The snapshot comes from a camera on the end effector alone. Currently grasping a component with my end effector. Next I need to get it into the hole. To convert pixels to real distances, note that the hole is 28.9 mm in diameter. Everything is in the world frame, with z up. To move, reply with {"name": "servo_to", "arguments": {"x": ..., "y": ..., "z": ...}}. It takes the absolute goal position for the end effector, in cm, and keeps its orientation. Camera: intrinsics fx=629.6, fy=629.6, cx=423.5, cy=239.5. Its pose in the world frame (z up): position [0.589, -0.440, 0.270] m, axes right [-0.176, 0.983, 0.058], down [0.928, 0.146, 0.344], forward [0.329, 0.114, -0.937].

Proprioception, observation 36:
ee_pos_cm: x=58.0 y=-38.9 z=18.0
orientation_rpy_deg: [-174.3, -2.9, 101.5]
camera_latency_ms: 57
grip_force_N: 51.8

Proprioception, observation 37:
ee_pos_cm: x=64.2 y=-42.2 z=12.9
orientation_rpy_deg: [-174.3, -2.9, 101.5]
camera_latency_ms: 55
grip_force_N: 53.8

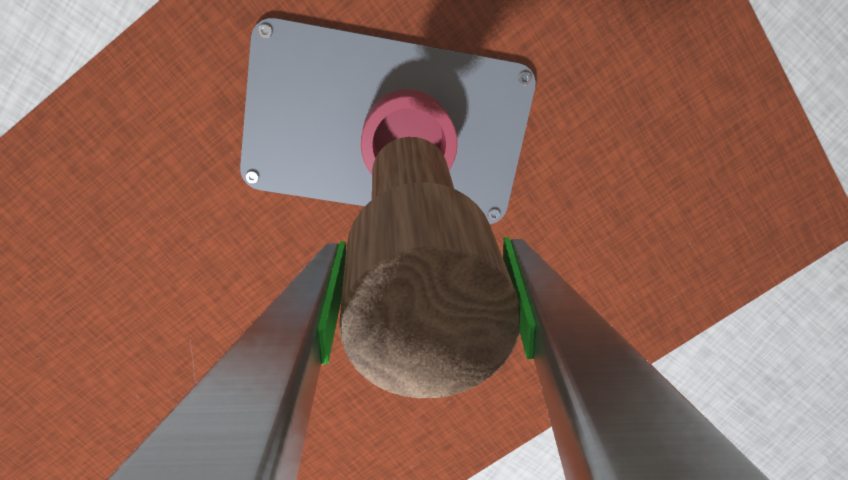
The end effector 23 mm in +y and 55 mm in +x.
{"name": "servo_to", "arguments": {"x": 69.7, "y": -39.9, "z": 12.9}}
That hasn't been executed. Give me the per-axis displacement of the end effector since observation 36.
x=6.2 y=-3.3 z=-5.1
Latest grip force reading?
53.8 N
